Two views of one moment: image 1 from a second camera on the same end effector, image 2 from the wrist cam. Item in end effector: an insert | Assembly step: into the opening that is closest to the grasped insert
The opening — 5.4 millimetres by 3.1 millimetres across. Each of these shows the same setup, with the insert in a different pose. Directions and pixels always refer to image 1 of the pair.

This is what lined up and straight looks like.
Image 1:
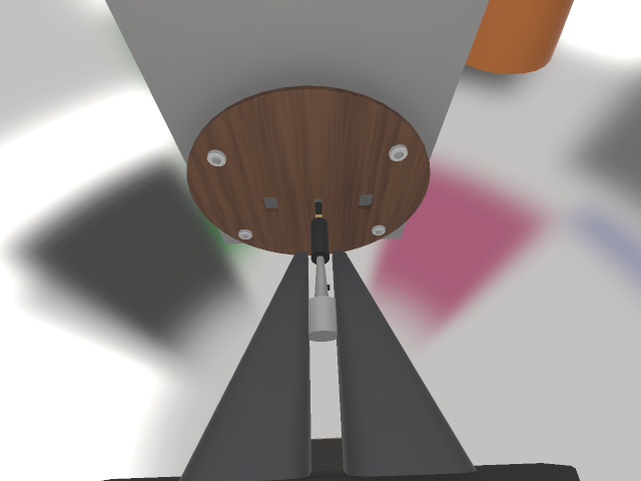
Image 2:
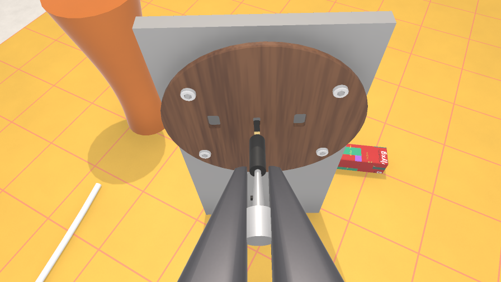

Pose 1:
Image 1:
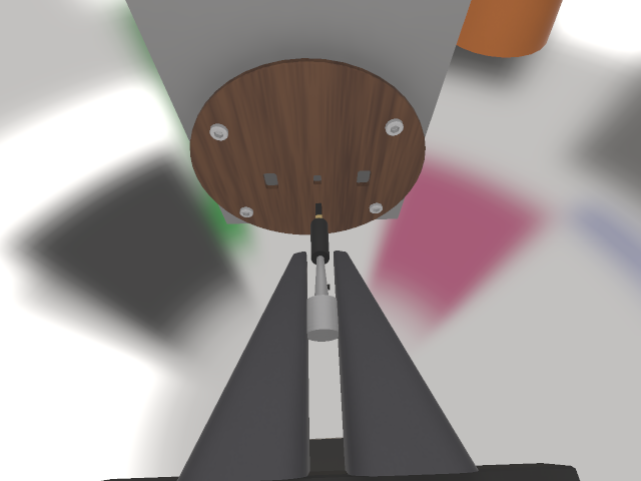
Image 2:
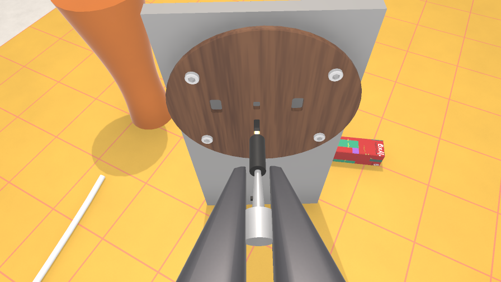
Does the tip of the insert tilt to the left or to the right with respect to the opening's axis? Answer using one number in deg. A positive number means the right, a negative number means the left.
0.0

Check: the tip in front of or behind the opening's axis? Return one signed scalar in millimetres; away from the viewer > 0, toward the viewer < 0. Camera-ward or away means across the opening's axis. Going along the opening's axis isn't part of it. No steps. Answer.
3

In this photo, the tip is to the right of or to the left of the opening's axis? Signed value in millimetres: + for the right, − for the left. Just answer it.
0

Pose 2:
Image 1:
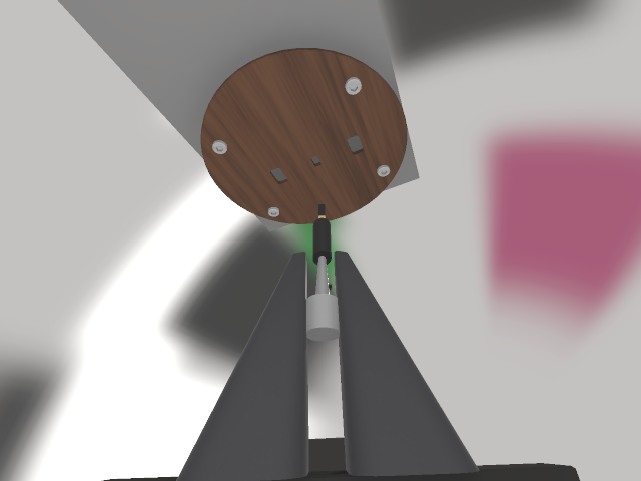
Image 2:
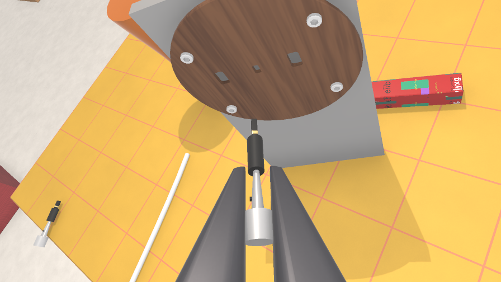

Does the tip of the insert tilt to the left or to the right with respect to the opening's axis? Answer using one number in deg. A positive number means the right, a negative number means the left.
4.7

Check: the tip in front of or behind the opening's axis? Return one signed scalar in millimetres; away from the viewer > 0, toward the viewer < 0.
0

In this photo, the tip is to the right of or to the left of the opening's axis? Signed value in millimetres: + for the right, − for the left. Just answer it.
0
